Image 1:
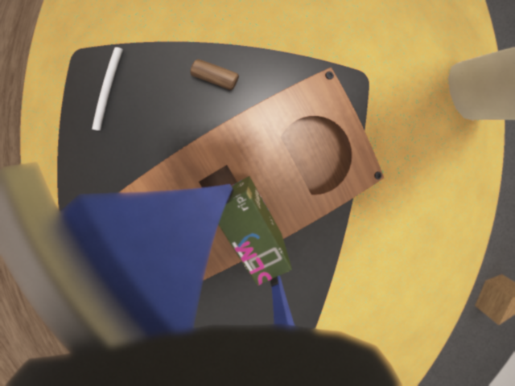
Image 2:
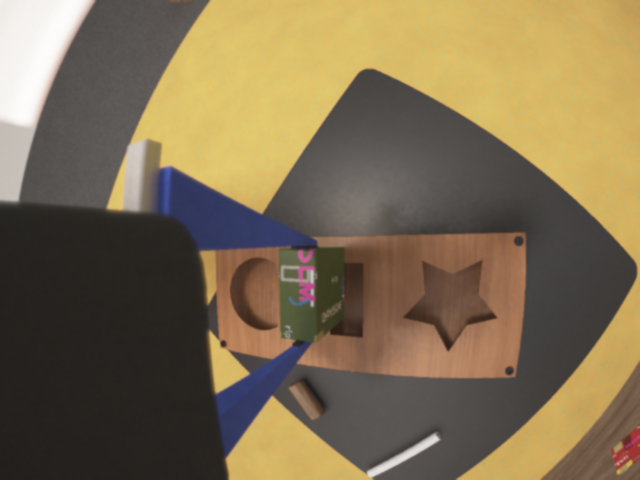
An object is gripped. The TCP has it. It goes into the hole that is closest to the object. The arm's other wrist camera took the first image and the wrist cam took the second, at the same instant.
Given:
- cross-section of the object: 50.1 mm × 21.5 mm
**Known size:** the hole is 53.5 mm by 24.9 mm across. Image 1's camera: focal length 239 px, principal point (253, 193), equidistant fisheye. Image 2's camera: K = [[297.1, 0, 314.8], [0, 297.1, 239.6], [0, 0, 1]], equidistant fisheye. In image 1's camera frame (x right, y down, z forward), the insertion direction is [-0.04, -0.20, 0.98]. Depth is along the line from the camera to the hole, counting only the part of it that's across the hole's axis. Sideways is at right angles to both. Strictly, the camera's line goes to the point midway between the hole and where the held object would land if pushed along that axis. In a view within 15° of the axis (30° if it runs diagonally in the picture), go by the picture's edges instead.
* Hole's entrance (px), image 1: (231, 203)
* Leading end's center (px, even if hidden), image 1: (253, 211)
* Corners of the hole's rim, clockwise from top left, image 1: (198, 181), (227, 164), (263, 225), (235, 240)
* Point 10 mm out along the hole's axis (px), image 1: (230, 207)
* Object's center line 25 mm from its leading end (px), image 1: (253, 222)
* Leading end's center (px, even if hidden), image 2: (329, 282)
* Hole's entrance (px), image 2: (346, 300)
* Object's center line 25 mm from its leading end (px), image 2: (317, 287)
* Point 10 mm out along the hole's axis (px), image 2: (342, 302)
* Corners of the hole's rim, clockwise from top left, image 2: (329, 262), (363, 262), (363, 337), (329, 334)
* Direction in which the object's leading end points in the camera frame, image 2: [0.35, 0.00, 0.94]
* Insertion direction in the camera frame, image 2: [0.38, 0.02, 0.92]
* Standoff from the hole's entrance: 2.7 mm
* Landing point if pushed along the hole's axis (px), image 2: (330, 281)
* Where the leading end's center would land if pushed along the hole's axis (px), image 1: (253, 210)

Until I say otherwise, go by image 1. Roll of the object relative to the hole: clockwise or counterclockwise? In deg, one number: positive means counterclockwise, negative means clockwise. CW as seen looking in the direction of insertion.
-1

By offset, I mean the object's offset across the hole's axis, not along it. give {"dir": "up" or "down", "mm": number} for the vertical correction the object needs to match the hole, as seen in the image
{"dir": "up", "mm": 5.6}

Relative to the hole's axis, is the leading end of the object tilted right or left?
Right

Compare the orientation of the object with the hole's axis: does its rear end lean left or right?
Left

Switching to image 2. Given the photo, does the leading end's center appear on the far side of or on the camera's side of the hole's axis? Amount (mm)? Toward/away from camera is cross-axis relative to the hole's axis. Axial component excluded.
4.6 mm to the far side

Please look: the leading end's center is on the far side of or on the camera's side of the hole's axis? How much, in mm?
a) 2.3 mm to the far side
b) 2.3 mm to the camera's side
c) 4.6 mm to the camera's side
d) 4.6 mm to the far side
d
